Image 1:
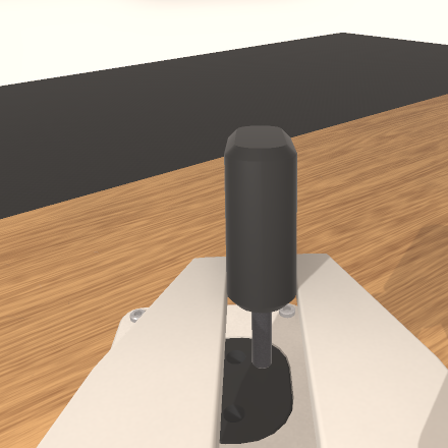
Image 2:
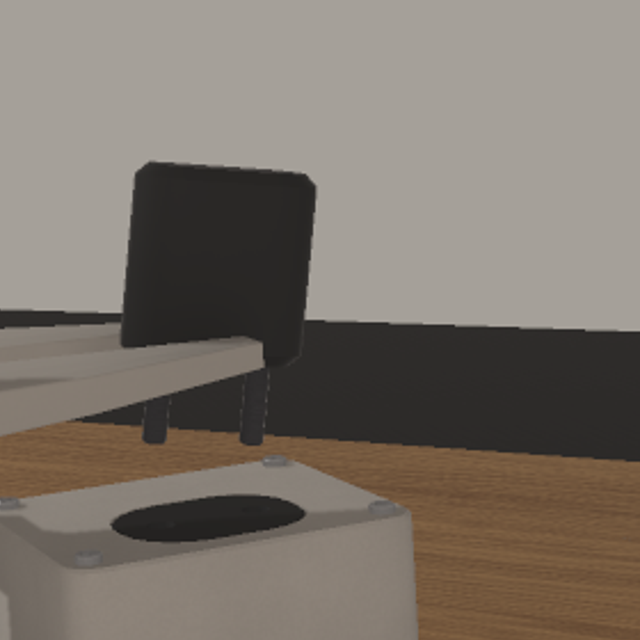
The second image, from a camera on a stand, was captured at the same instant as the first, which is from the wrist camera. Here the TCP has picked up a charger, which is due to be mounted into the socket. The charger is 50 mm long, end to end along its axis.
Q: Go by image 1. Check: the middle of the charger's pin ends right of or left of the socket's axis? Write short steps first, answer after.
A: Bottom at (261, 340), socket at (235, 383)
Gap along the axis ≈ 15.4 mm
Pushed straight in, it lands at (263, 392)
Its miss has a component of 27.8 px right
Scale that way ≈ 4.0 px/mm
Offset = 27.8 / 4.0 = 7.0 mm
Final answer: Right
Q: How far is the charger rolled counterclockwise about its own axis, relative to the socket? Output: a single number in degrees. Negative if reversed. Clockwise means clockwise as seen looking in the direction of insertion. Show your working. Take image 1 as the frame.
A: Across its bottom, its midline runs from (252, 340) to (270, 340)
Matched to the socket, that would run from (252, 340) to (270, 340)
So it's rolled about 0°
Final answer: 0
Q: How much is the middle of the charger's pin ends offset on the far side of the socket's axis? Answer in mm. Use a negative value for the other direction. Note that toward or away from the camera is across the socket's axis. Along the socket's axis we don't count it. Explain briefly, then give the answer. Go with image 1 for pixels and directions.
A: Image 1: bottom at (261, 340), socket at (235, 383)
Image 2: bottom at (202, 443), socket at (208, 517)
Let g be the gap along the axis, d the offset away from image 1's camera, and s the offset to the right in image 1
s ≈ 7.0 mm
In image 1 it looks 8.8 mm out along the axis: 0.73 g + 0.68 d - 0.02 s = 8.8
In image 2 it looks -0.2 mm across the axis (right is positive): 0.91 d + 0.42 s = -0.2
Solving: g = 15.5 mm, d = -3.5 mm
Final answer: -3.5
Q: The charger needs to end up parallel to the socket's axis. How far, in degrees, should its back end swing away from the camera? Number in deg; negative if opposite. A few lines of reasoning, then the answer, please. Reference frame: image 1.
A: Bottom at (261, 340)
30 mm back along its center line: (260, 220)
If it were straight, that would be at (256, 228)
The difference has a component of 9.6 px away from the camera
At about 2.1 px/mm, that's 9.6 / 2.1 = 4.6 mm
Its back end leans asin(4.6 / 30) = 9° that way, so its bottom points towards the camera
Final answer: -9
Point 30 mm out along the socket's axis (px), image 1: (228, 281)
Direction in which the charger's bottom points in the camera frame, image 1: [0.01, 0.98, 0.18]
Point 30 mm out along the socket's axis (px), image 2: (198, 355)
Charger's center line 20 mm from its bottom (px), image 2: (212, 332)
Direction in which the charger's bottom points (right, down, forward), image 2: [-0.09, 1.00, 0.04]
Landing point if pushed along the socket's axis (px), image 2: (208, 528)
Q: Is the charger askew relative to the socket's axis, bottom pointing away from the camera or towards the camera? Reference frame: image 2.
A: Towards
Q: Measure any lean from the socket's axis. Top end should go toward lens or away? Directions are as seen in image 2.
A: toward
